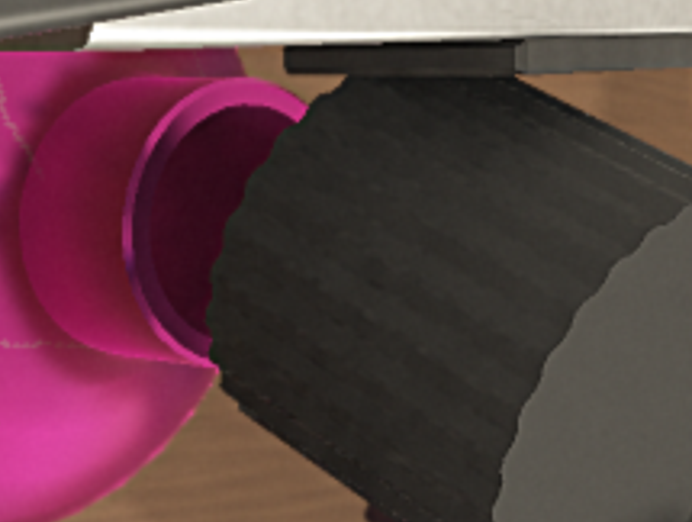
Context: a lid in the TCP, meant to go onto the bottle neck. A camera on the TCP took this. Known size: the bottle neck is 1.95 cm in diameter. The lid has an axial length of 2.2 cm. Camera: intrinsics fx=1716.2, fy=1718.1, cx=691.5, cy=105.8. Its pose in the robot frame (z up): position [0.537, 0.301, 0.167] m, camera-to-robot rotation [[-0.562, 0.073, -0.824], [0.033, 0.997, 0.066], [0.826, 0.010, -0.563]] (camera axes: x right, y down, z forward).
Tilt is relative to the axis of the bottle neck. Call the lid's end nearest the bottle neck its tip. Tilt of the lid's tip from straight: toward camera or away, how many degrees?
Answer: Toward, 5°
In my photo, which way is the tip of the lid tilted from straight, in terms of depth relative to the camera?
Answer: Toward the camera
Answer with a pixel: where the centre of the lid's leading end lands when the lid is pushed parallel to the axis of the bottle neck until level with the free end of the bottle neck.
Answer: (223, 228)
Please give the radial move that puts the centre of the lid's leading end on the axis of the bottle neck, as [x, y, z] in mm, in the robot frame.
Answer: [-2.1, -0.1, 0.0]
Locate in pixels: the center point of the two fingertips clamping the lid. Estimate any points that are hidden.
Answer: (595, 297)
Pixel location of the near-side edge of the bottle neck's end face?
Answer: (127, 214)
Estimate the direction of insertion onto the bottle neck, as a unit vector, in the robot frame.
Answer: [0.00, 0.00, -1.00]
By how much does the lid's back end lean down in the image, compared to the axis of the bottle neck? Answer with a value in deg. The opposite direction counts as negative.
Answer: +21
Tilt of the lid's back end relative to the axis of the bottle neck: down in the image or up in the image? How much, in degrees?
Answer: down, 21°
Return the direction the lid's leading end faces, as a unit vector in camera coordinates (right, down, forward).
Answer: [-0.78, -0.38, 0.49]
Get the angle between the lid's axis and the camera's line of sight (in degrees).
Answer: 53°
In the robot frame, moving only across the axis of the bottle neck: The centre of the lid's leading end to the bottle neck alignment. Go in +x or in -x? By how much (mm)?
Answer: -x, 2.1 mm
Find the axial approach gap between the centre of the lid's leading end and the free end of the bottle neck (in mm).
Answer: 13.9 mm
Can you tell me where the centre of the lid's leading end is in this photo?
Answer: (375, 240)
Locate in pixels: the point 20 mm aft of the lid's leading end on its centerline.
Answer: (625, 389)
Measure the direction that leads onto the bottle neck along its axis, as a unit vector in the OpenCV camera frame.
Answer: [-0.83, -0.01, 0.56]
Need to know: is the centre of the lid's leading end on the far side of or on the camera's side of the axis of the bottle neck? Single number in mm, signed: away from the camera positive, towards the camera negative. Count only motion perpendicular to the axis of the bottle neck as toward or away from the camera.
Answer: -2.0
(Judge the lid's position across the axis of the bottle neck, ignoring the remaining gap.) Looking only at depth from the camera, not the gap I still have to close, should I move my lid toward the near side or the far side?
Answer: Toward the far side.
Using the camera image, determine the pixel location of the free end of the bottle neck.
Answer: (248, 223)
